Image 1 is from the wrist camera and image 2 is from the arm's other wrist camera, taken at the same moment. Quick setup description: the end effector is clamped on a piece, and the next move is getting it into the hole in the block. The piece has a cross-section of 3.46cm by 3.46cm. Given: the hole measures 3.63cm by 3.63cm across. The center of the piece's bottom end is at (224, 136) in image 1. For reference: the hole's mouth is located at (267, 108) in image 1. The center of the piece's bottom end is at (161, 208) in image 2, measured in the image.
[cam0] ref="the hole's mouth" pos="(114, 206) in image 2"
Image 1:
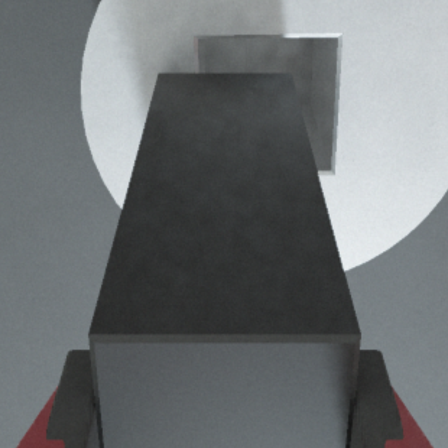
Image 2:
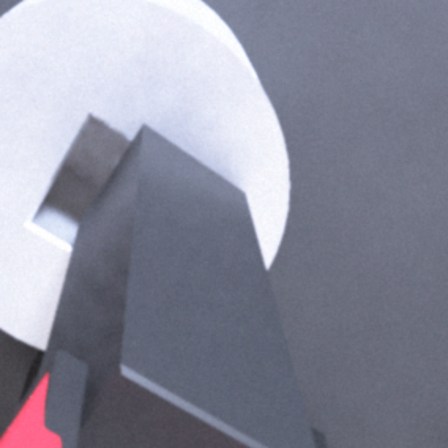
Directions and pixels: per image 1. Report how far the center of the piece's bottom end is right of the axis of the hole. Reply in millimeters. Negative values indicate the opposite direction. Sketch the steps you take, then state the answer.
Tip at (224, 136), hole at (267, 108)
Gap along the axis ≈ 1.0 mm
Pushed straight in, it lands at (224, 135)
Its miss has a component of 44.3 px left
Scale that way ≈ 3.7 px/mm
Offset = 44.3 / 3.7 = 12.0 mm
Final answer: -12.0
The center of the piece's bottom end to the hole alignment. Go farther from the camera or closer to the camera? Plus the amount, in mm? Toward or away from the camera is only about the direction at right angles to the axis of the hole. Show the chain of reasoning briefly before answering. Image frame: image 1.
Image 1: tip at (224, 136), hole at (267, 108)
Image 2: tip at (161, 208), hole at (114, 206)
Let g be the gap along the axis, d the offset away from image 1's camera, and s the offset to the right in image 1
s ≈ -12.0 mm
In image 1 it looks 5.4 mm out along the axis: 0.28 g + 0.95 d + 0.09 s = 5.4
In image 2 it looks -1.9 mm out along the axis: 0.33 g - 0.9 d - 0.29 s = -1.9
Solving: g = 1.3 mm, d = 6.4 mm
Final answer: closer, 6.4 mm
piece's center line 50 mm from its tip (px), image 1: (224, 208)
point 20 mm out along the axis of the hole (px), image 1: (270, 132)
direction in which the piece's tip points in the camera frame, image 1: [0.00, -0.52, 0.86]
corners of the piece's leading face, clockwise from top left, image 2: (144, 126), (241, 192), (176, 281), (82, 223)
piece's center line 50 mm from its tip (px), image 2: (160, 279)
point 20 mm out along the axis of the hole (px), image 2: (110, 230)
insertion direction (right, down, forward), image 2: [0.01, -0.53, 0.85]
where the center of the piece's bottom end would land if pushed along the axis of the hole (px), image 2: (161, 206)
